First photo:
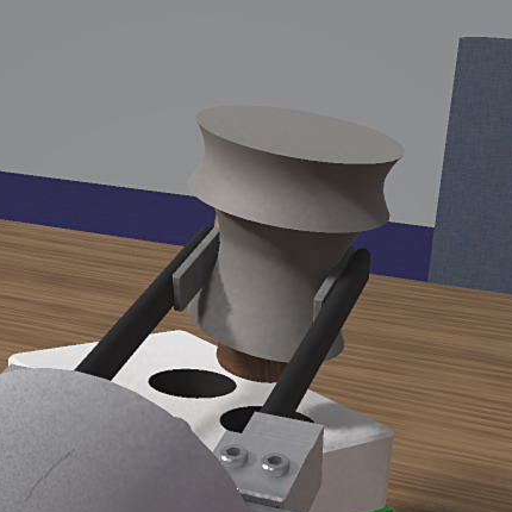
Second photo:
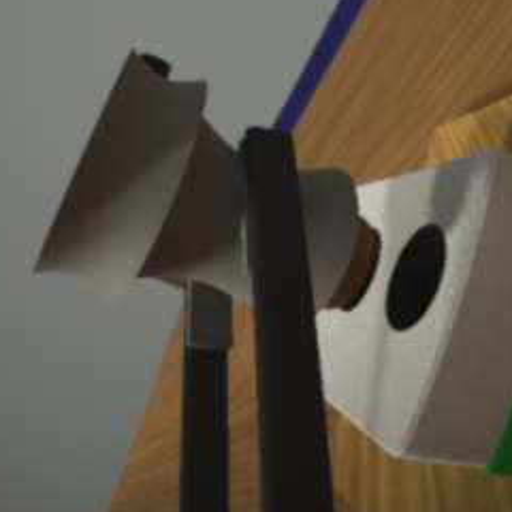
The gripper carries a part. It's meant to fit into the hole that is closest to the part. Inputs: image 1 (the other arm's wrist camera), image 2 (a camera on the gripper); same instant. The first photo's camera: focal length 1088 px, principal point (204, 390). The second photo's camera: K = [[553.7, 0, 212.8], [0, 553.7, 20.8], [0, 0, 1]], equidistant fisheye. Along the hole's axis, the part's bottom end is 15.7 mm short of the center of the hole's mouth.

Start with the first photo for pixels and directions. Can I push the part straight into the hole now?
Not yet. Tilt the part's rear end 5 deg left and 7 deg farther from the camera, pivoting on its tip. Shift the part 4.0 mm right and 2.8 mm closer to the camera. Then guide it straight in.
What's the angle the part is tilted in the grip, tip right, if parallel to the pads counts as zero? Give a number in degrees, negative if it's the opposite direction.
-7
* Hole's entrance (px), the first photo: (267, 423)
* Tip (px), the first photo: (257, 364)
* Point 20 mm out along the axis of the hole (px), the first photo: (273, 353)
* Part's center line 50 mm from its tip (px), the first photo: (290, 186)
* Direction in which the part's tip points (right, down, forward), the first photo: [-0.14, 0.88, 0.45]
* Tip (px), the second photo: (345, 263)
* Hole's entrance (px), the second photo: (414, 277)
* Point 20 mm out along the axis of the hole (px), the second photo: (337, 253)
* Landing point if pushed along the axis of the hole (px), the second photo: (403, 281)
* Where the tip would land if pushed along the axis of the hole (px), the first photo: (253, 418)
